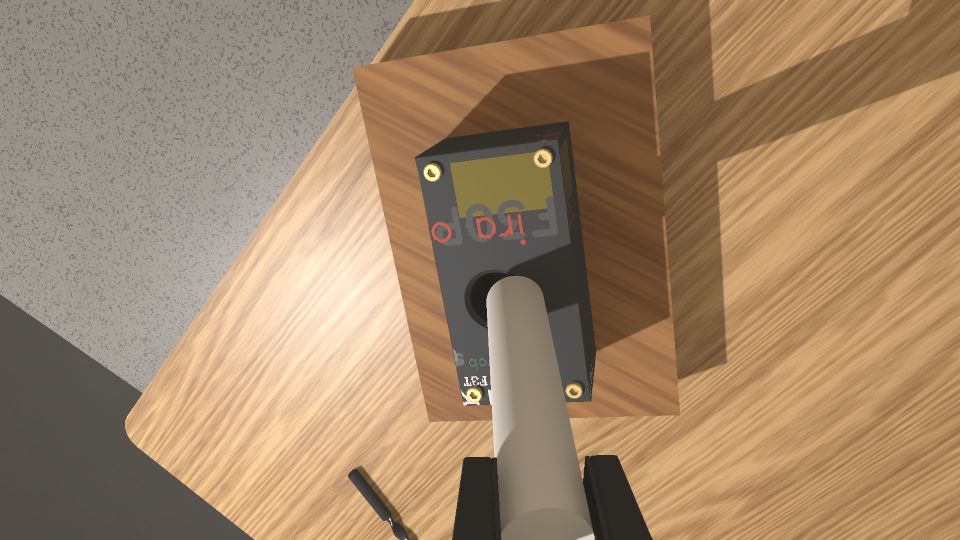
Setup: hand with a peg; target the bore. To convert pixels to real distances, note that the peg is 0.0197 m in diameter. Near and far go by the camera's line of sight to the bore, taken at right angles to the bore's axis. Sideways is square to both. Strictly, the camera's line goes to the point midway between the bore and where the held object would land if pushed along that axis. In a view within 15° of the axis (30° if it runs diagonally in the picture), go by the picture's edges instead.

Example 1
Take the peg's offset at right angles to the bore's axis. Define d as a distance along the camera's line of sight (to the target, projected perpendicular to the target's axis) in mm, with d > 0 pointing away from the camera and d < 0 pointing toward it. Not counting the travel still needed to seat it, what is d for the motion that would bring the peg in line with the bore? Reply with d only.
4

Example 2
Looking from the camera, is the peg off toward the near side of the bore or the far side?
Near side

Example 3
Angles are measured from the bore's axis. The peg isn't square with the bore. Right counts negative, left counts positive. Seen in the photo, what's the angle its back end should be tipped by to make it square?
14°

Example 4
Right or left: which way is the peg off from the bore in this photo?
It's off to the right.

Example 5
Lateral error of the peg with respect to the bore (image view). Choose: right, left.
Right
